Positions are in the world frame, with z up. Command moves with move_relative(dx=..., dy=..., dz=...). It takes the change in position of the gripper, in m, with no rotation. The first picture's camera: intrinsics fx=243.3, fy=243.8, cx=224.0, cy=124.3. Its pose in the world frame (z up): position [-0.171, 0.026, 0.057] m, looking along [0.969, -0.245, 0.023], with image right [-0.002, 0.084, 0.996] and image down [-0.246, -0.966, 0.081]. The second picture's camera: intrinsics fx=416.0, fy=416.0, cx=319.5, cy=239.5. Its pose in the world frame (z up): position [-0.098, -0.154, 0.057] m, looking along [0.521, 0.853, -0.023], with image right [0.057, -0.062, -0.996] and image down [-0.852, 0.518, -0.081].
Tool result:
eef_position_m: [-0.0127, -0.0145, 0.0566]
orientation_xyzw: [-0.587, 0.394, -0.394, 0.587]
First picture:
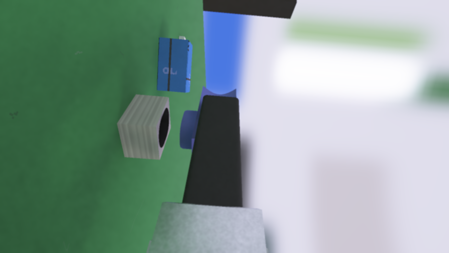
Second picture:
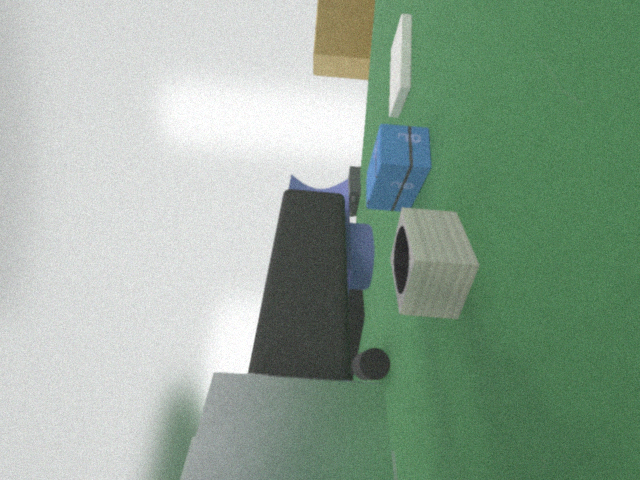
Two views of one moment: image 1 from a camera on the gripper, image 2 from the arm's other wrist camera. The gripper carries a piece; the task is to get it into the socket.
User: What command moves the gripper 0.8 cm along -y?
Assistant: move_relative(dx=0.0000, dy=-0.0080, dz=0.0000)
